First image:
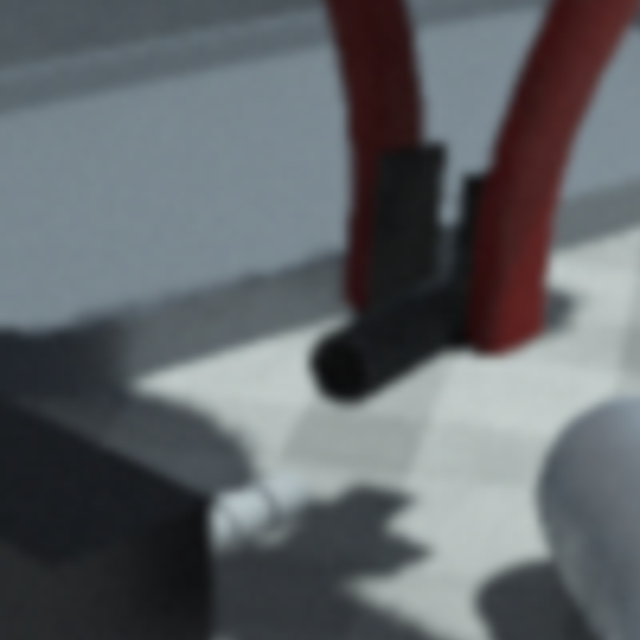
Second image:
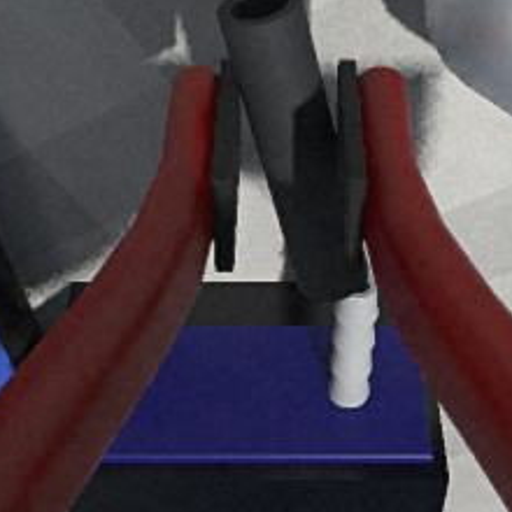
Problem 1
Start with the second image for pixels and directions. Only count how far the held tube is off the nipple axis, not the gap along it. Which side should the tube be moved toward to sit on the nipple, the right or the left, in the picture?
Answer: right
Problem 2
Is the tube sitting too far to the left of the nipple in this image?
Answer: Yes
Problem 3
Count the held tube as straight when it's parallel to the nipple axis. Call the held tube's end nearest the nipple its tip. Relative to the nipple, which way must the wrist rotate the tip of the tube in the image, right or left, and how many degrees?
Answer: Left, 14.4 degrees
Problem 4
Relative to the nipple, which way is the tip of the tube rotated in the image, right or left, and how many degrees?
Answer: Right, 14.4 degrees
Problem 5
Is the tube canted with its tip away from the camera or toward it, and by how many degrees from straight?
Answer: Tip toward the camera, 2.9°
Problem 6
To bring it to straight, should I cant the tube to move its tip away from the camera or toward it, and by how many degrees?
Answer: Tip away from the camera, 2.9°
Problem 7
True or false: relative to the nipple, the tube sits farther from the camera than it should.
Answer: False
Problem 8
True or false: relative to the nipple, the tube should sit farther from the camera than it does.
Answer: True
